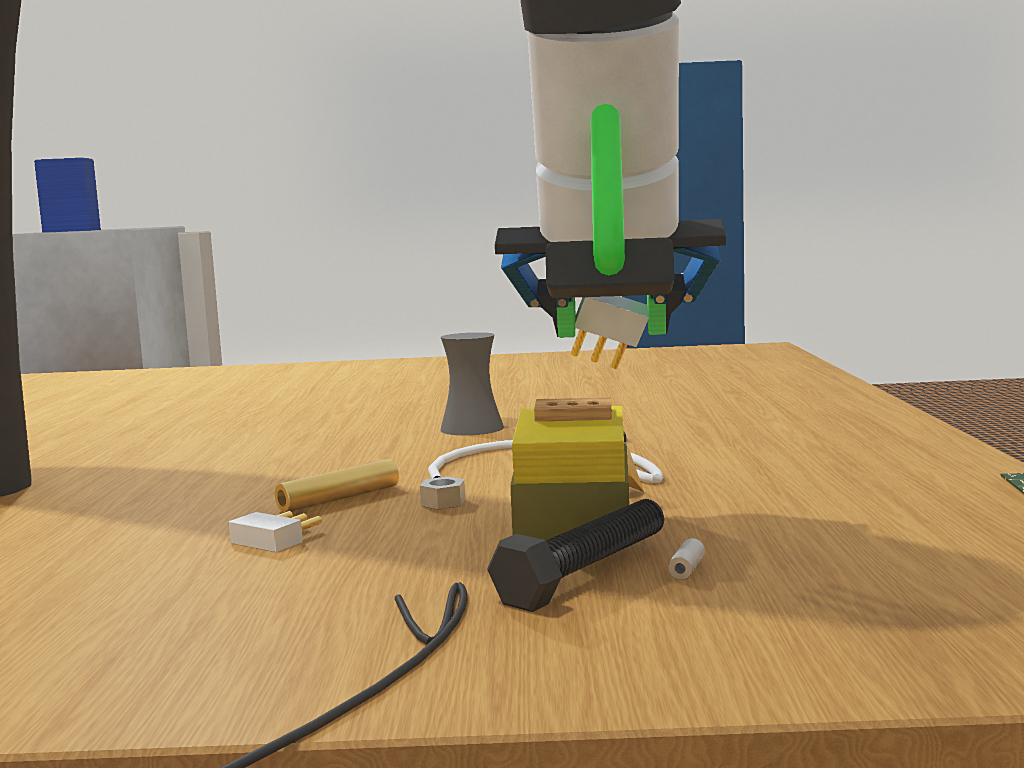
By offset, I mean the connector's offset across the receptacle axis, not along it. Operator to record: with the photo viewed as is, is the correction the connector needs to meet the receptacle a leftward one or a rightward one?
Leftward
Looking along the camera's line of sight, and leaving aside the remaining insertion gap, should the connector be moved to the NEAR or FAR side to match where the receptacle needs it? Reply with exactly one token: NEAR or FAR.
FAR
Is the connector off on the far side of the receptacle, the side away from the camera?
No
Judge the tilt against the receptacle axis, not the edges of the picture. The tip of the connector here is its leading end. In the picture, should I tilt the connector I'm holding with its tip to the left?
No
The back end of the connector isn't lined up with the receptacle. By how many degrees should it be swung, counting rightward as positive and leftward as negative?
-20°
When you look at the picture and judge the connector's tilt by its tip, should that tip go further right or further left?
The tip should go further right.
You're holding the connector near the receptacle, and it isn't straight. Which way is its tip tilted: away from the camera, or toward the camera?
away
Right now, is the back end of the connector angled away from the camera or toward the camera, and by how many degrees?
Toward the camera, 19 degrees
